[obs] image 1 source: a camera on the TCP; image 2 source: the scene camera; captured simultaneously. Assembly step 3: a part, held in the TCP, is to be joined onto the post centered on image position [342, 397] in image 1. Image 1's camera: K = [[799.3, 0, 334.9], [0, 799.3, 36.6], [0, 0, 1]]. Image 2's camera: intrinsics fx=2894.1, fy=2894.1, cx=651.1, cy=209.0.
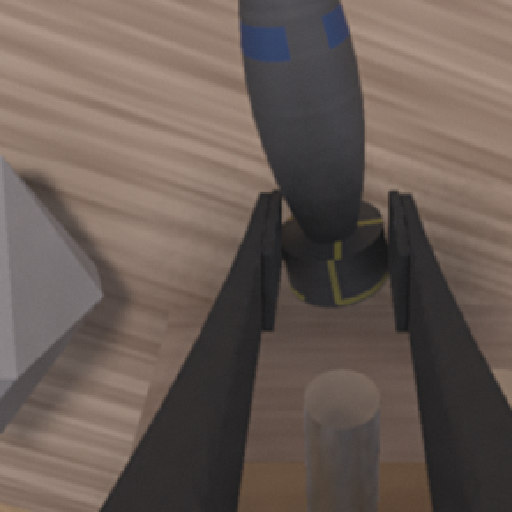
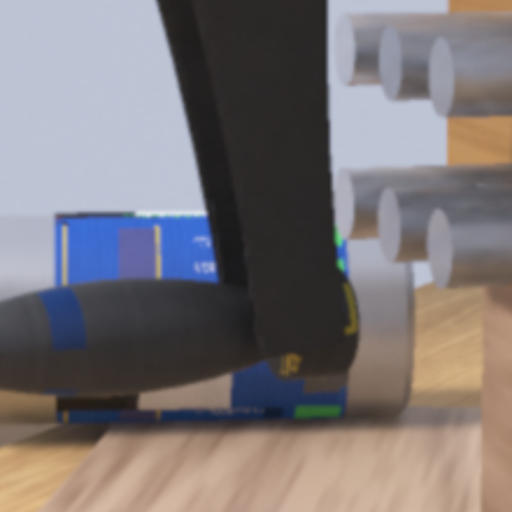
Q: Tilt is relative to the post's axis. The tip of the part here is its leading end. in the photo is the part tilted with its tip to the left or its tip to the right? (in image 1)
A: right
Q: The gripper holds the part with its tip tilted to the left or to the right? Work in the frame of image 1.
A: The tip is tilted to the right.
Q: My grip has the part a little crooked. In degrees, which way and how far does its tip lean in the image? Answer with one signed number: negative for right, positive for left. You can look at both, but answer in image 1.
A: -9°
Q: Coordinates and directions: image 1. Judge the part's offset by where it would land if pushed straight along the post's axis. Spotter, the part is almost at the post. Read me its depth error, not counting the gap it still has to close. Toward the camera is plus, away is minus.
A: -9.9 mm
